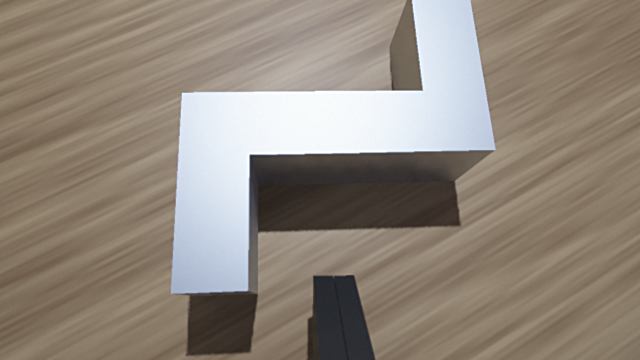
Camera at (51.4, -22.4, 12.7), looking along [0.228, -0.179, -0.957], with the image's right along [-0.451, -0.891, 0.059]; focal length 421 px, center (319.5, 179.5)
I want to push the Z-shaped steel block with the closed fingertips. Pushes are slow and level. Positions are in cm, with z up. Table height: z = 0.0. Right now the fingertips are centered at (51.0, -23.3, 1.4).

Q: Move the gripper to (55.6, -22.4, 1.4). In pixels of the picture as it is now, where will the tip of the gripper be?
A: (227, 166)

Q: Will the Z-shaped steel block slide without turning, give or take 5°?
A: No.
